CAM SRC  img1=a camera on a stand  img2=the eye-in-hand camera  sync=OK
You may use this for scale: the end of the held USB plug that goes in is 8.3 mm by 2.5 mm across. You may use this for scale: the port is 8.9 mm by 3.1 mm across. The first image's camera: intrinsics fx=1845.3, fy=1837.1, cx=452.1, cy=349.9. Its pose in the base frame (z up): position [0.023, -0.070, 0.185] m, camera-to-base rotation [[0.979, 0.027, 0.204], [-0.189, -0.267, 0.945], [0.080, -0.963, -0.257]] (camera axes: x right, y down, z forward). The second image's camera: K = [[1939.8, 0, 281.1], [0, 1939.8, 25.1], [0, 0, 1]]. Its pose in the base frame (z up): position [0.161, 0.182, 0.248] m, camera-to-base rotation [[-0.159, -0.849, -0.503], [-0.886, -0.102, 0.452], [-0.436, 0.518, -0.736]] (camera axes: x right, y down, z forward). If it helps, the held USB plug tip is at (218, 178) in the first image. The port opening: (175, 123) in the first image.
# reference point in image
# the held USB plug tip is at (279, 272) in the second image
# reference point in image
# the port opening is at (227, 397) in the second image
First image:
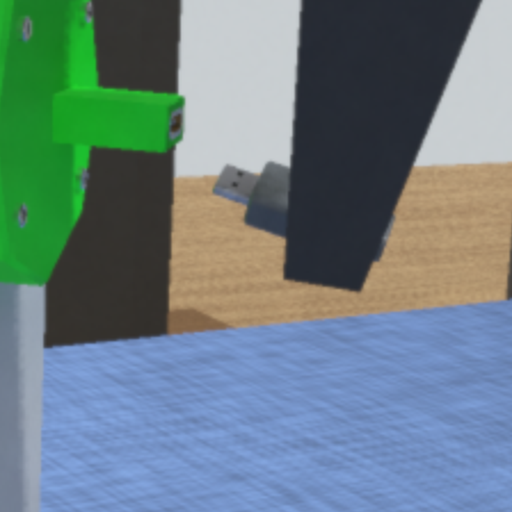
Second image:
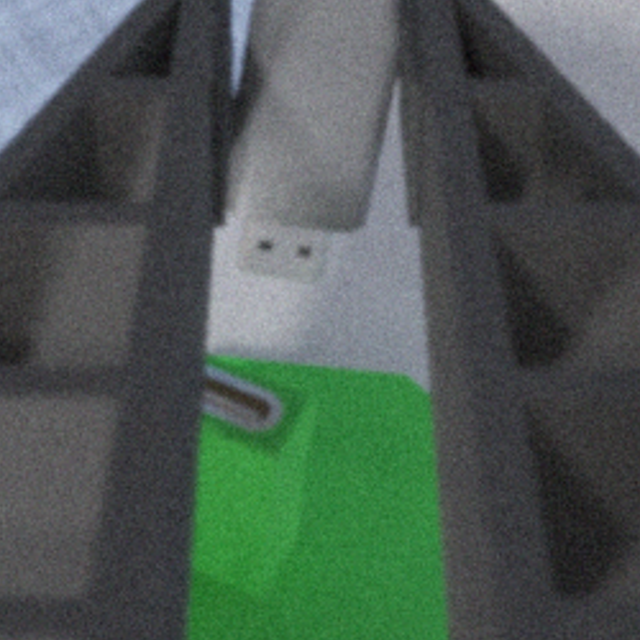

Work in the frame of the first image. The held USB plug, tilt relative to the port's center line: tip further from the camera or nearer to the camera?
Nearer
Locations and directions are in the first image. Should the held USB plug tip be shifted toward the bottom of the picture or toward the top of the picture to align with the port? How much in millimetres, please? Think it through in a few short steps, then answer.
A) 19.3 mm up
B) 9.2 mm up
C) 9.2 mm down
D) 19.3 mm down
Tip at (218, 178), port at (175, 123)
Gap along the axis ≈ 8.3 mm
Pushed straight in, it lands at (173, 174)
Its miss has a component of 50.6 px toward the bottom of the picture
Scale that way ≈ 5.52 px/mm
Offset = 50.6 / 5.52 = 9.2 mm
Answer: B
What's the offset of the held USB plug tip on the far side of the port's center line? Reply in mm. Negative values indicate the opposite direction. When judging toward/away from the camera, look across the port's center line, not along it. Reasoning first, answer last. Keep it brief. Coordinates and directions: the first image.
The first image: tip at (218, 178), port at (175, 123)
The second image: tip at (279, 272), port at (227, 397)
Let g be the gap along the axis, d the offset away from the first image's camera, and s the offset downward in the first image
s ≈ 9.2 mm
In the first image it looks 8.4 mm out along the axis: 0.98 g + 0.21 d = 8.4
In the second image it looks 3.8 mm across the axis (right is positive): -0.84 d + 0.54 s = 3.8
Solving: g = 8.3 mm, d = 1.4 mm
Answer: 1.4
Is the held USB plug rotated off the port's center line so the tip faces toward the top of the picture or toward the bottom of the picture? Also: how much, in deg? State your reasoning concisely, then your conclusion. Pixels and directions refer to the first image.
Tip at (218, 178)
30 mm back along its center line: (374, 233)
If it were straight, that would be at (382, 193)
The difference has a component of 41.2 px toward the bottom of the picture
At about 5.5 px/mm, that's 41.2 / 5.5 = 7.5 mm
Its back end leans asin(7.5 / 30) = 14° that way, so its tip points toward the top of the picture
Answer: 14 degrees up
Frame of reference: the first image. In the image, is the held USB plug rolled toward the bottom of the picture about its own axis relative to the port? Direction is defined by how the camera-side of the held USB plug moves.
Yes
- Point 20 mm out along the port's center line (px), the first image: (285, 133)
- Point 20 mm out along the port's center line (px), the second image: (241, 241)
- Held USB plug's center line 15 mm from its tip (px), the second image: (306, 131)
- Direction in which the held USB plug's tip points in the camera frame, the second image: [-0.17, 0.91, 0.39]
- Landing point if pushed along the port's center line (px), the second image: (272, 334)
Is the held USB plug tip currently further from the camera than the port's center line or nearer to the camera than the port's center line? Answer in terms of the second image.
Further
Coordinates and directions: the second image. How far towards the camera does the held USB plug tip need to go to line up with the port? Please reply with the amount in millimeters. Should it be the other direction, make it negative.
8.5
